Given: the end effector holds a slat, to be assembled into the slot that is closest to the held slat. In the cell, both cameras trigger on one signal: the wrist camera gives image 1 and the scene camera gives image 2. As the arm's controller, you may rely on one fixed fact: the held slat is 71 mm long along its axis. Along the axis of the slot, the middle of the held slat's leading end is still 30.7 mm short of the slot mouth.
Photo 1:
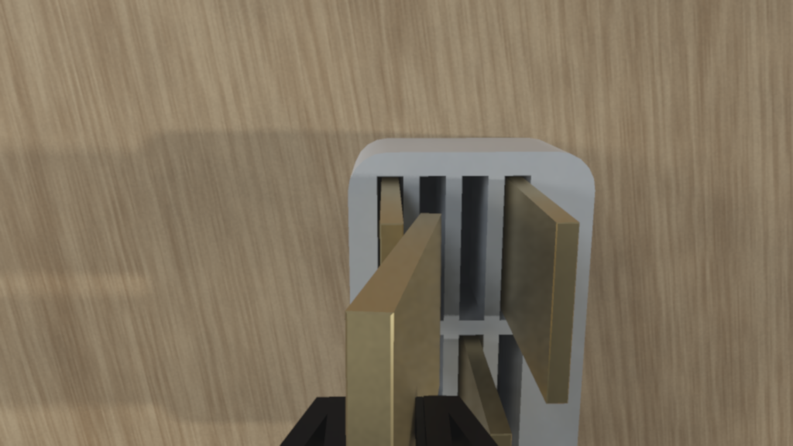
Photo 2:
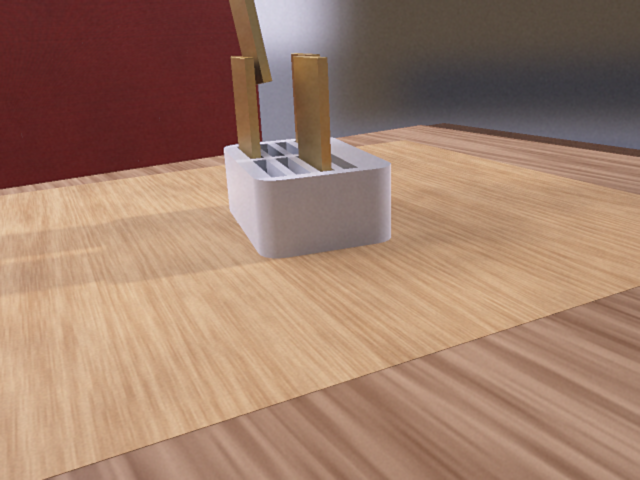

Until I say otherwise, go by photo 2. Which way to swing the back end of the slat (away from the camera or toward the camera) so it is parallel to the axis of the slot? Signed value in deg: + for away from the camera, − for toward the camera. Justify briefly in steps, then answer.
If it were straight, the slat would be seen about 86° from end-on
It's seen about 90° from end-on
Its back end leans 90 - 86 = 4° away from the camera, so its leading end points toward the camera
Answer: -4
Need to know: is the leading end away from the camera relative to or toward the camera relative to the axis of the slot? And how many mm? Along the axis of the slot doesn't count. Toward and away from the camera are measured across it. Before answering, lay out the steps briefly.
Photo 2: leading end at [260, 84], slot at [269, 149]
Photo 1: leading end at [430, 300], slot at [432, 250]
Let g be the gap along the axis, d the offset away from photo 2's camera, and s the offset to the right in photo 2
s ≈ -2.1 mm
In photo 2 it looks 29.9 mm out along the axis: 0.98 g + 0.18 d = 29.9
In photo 1 it looks 9.2 mm out along the axis: 0.28 g - 0.86 d + 0.43 s = 9.2
Solving: g = 30.8 mm, d = -1.7 mm
Answer: Toward, 1.7 mm
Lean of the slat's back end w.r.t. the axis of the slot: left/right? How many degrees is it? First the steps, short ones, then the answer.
Leading end at [260, 84]
30 mm back along its center line: [244, 15]
If it were straight, that would be at [255, 13]
The difference has a component of 10.7 px left
At about 2.27 px/mm, that's 10.7 / 2.27 = 4.7 mm
Its back end leans asin(4.7 / 30) = 9° that way, so its leading end points right
Answer: Left, 9°
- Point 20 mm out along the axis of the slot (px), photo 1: [438, 276]
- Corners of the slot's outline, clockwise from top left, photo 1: [419, 176], [446, 175], [443, 320], [418, 321]
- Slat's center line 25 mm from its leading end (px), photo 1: [418, 339]
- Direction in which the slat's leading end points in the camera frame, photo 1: [0.12, -0.13, 0.98]
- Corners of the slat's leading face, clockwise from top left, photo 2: [249, 86], [263, 83], [272, 81], [257, 84]
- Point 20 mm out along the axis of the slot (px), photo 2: [266, 107]
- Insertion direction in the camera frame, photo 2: [0.04, 0.94, 0.33]
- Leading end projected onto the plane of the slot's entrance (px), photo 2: [265, 150]
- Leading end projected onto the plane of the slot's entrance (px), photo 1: [421, 255]
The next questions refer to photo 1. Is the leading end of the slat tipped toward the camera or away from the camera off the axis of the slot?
Away
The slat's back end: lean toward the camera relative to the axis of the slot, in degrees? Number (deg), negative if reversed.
8
